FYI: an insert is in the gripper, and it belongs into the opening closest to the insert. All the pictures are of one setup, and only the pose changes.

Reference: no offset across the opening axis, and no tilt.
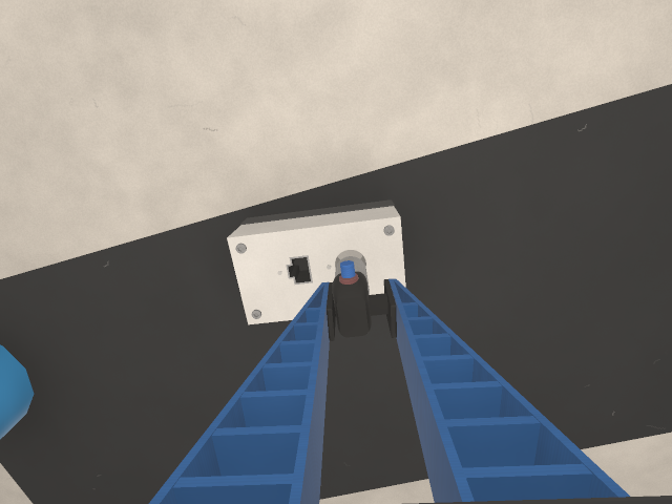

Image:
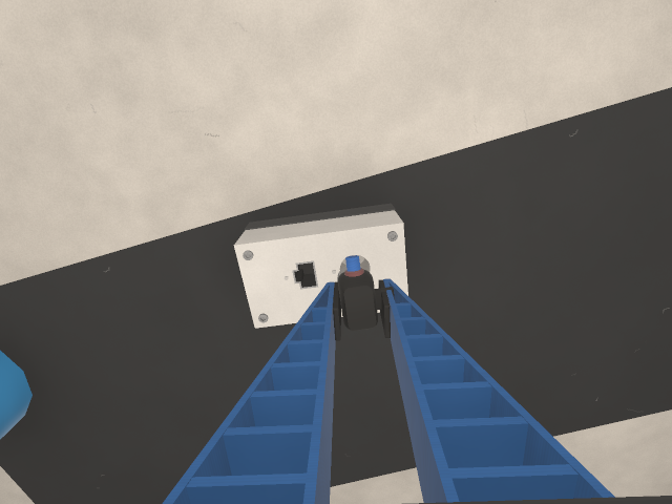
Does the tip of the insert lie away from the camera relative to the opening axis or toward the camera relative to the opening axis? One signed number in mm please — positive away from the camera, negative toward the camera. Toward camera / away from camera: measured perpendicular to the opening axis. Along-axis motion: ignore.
-0.5
